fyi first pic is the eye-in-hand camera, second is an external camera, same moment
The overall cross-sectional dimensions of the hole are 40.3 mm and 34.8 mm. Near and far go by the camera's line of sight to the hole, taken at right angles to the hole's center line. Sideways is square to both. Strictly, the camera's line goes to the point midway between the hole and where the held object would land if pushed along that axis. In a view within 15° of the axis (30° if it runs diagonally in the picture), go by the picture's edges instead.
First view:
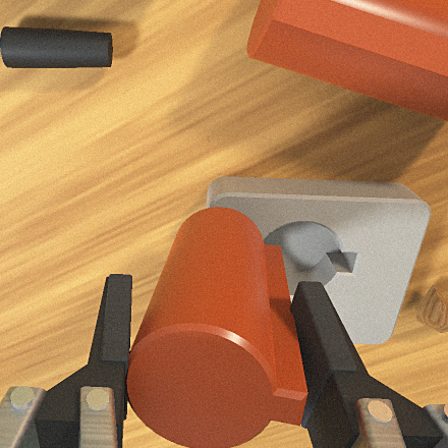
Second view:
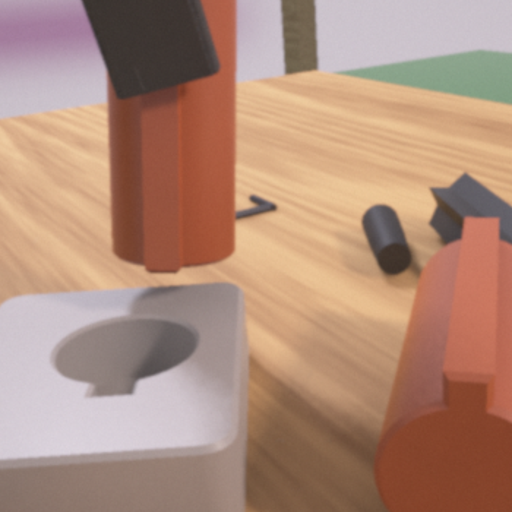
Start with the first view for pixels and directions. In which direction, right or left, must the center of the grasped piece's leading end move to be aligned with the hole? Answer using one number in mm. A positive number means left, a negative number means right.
-28
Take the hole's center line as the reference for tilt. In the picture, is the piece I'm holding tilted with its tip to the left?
No
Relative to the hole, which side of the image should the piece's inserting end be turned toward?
Left
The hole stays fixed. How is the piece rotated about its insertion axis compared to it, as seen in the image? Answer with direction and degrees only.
clockwise 2 degrees
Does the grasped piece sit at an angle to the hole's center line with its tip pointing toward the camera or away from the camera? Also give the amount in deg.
Away, 7°
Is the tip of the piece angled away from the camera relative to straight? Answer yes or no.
yes
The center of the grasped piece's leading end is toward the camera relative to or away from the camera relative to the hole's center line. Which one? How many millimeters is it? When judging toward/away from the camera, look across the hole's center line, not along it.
Toward, 21 mm
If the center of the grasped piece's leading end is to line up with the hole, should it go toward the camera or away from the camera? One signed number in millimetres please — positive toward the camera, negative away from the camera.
-21
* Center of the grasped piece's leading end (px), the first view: (218, 248)
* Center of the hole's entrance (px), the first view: (298, 261)
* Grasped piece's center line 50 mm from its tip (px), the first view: (209, 311)
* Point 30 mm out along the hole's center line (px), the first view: (316, 302)
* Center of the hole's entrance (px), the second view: (125, 346)
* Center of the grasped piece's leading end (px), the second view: (174, 253)
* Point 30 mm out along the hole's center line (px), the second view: (108, 232)
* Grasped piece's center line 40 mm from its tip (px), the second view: (172, 109)
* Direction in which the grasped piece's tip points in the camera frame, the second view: [-0.03, 0.97, 0.25]
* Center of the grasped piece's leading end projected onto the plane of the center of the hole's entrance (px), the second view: (178, 288)
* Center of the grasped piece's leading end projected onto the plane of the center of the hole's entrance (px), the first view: (216, 236)
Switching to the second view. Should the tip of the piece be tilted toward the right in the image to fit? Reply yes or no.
yes
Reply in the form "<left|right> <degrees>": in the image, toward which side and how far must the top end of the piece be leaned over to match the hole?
left 6
